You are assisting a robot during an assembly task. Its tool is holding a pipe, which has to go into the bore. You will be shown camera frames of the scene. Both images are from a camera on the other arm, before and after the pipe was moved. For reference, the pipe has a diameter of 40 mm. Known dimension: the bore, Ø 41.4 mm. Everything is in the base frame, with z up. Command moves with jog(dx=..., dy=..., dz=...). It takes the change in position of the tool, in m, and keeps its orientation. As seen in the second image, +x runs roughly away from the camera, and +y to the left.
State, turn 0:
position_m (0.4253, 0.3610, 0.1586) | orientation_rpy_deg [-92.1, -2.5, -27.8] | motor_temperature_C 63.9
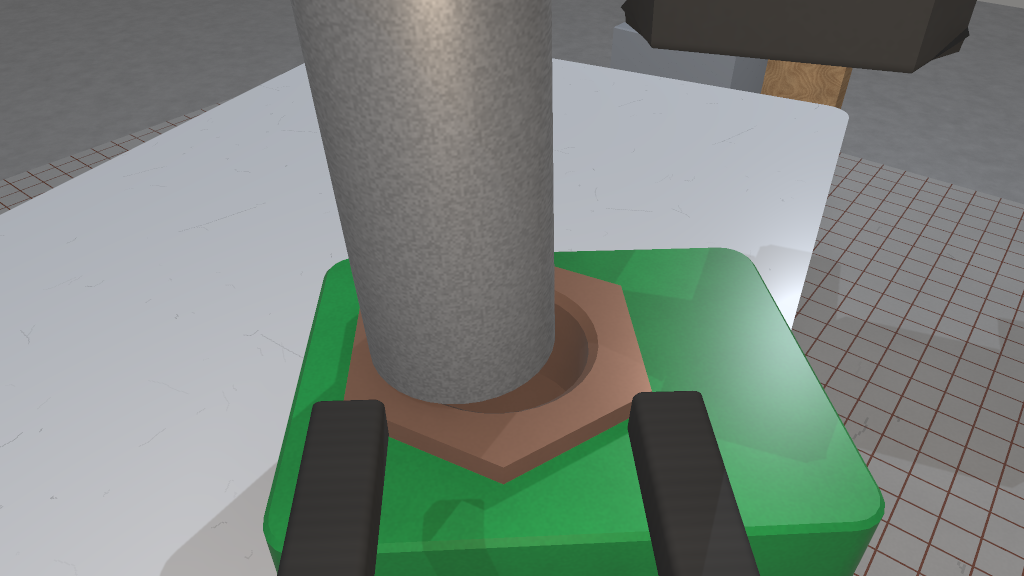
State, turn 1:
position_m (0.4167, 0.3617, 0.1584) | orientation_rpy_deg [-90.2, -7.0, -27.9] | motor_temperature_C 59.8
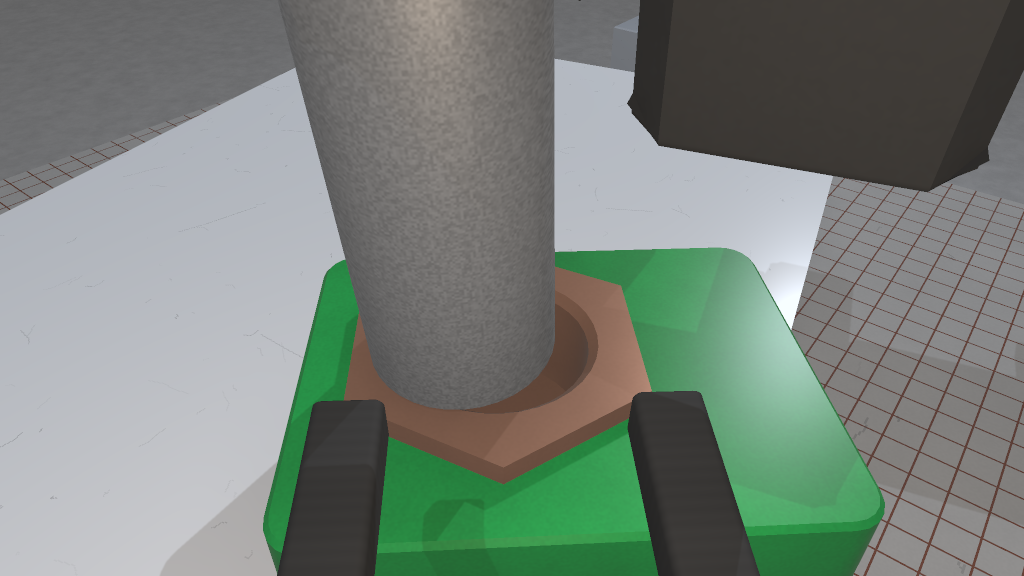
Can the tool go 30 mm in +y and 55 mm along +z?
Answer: jog(dx=0.0000, dy=0.0300, dz=0.0550)

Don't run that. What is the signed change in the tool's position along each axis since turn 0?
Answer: (-0.0086, 0.0007, -0.0002)

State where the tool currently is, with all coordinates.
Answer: (0.4167, 0.3617, 0.1584)

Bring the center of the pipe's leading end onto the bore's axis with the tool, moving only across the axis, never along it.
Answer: jog(dx=0.0020, dy=-0.0073, dz=0.0000)
